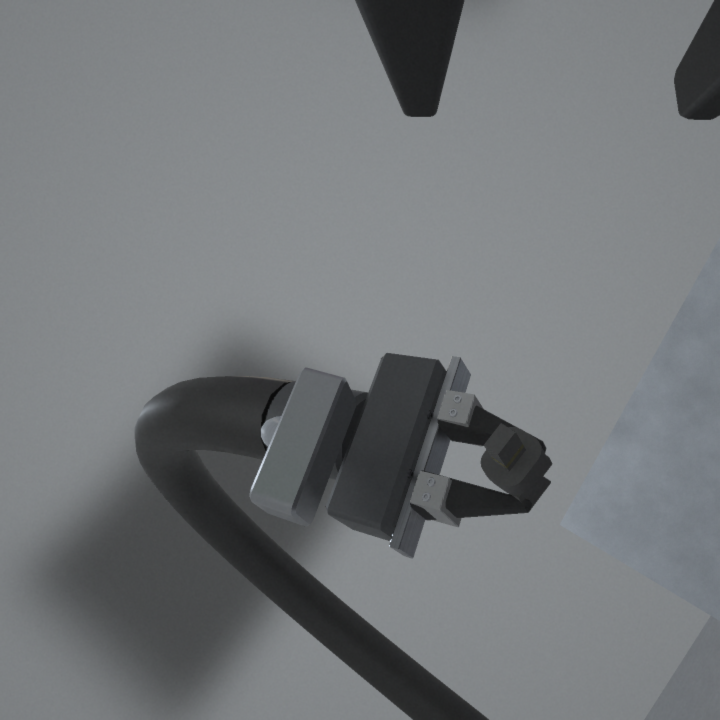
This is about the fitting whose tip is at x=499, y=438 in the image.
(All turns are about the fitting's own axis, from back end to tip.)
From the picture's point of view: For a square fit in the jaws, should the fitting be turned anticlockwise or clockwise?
anticlockwise

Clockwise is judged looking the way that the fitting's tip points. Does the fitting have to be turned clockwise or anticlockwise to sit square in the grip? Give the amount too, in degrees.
clockwise, 22°

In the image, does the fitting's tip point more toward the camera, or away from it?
toward

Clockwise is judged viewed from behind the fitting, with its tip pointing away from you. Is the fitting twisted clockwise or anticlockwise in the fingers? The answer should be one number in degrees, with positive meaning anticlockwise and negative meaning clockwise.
22
